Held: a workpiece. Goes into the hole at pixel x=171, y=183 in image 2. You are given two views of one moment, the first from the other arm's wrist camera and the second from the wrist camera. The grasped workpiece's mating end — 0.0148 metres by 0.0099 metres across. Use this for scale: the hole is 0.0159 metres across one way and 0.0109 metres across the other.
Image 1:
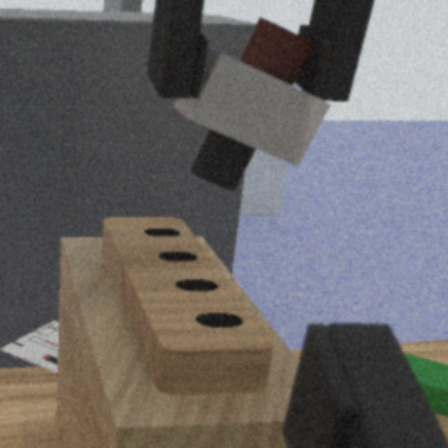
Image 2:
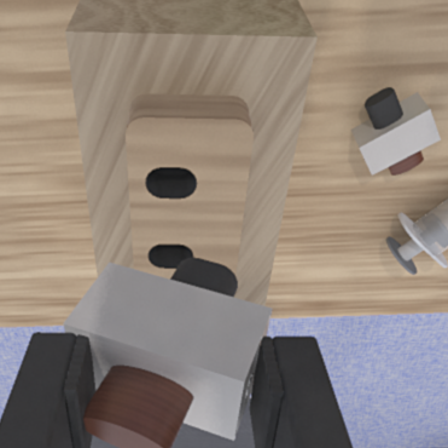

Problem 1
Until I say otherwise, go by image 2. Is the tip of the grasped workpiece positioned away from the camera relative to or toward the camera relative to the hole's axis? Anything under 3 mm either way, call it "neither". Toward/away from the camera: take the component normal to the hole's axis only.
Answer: Toward

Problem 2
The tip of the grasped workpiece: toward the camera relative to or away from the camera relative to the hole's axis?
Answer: Toward

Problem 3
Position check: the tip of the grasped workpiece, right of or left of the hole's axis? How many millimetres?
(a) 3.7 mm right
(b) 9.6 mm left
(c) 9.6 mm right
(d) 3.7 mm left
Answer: c

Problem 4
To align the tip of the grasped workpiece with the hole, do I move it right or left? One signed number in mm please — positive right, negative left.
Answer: -9.6

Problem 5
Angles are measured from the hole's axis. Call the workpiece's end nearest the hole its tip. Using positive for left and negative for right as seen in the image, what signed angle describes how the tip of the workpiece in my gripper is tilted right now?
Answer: -21.4°

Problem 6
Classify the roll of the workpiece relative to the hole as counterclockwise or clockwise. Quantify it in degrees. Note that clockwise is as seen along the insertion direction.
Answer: 0.0°
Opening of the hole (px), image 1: (219, 320)
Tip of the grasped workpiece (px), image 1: (212, 181)
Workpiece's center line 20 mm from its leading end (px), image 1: (243, 117)
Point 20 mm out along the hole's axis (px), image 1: (226, 263)
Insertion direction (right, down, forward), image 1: [-0.04, 0.91, 0.41]
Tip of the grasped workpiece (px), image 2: (208, 276)
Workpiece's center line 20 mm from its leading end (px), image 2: (176, 336)
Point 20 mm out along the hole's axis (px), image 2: (170, 222)
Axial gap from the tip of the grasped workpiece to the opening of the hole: 48.3 mm
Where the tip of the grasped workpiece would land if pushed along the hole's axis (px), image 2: (202, 167)
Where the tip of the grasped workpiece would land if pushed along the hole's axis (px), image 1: (196, 328)
